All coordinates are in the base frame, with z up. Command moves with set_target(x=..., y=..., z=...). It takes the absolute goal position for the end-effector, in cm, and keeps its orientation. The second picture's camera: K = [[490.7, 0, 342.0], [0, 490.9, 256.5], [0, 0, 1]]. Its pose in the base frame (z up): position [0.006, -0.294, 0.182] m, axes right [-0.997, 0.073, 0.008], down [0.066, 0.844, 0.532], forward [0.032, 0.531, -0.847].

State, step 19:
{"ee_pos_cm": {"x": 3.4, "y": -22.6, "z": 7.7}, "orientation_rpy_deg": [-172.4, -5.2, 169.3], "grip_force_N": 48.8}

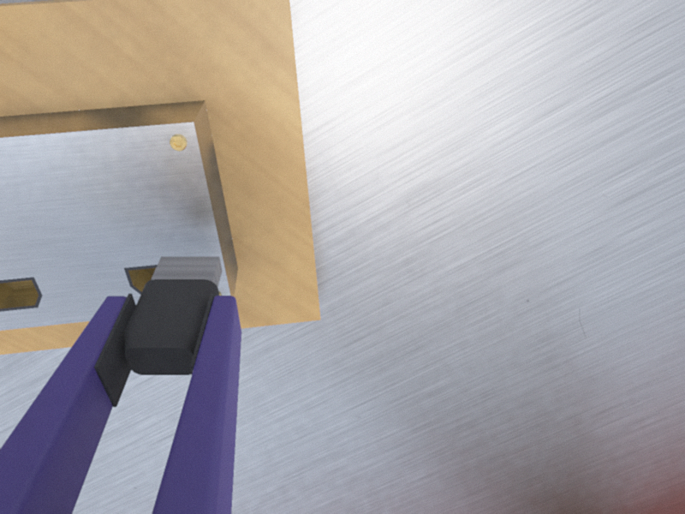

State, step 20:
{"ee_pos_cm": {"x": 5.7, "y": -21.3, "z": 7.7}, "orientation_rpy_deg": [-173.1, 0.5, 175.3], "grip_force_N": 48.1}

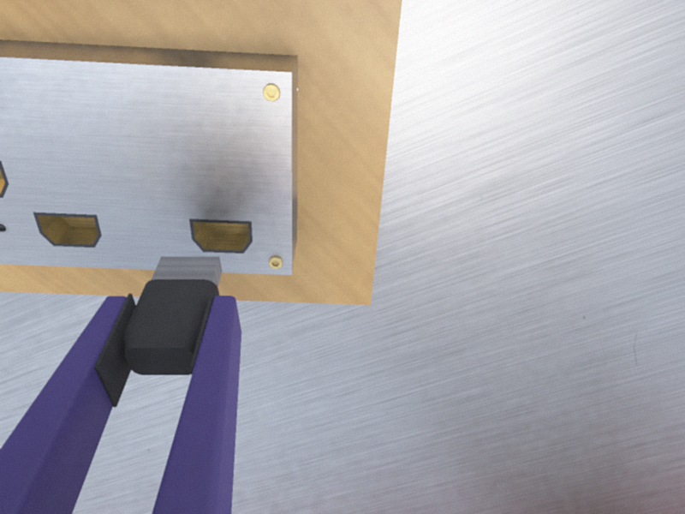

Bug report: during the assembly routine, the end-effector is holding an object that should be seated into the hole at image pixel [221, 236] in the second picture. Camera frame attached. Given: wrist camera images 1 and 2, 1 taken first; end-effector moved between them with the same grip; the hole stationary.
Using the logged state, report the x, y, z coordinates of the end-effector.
{"x": 5.7, "y": -21.3, "z": 7.7}
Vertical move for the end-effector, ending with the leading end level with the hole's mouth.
set_target(x=5.7, y=-21.3, z=6.0)
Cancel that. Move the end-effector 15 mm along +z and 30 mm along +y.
set_target(x=5.7, y=-18.3, z=9.2)
